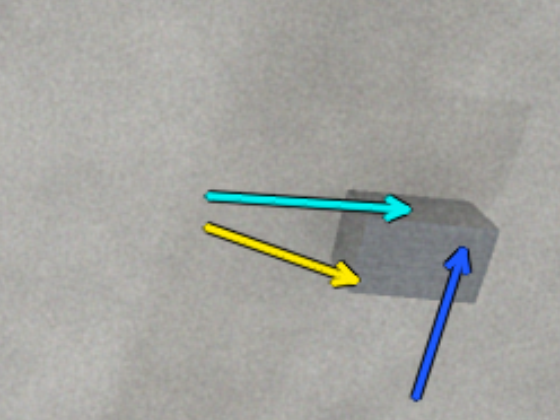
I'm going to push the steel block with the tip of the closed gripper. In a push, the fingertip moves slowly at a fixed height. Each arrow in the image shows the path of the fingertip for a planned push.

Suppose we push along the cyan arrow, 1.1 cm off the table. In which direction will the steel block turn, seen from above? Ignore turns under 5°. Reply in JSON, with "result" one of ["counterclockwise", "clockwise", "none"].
{"result": "clockwise"}
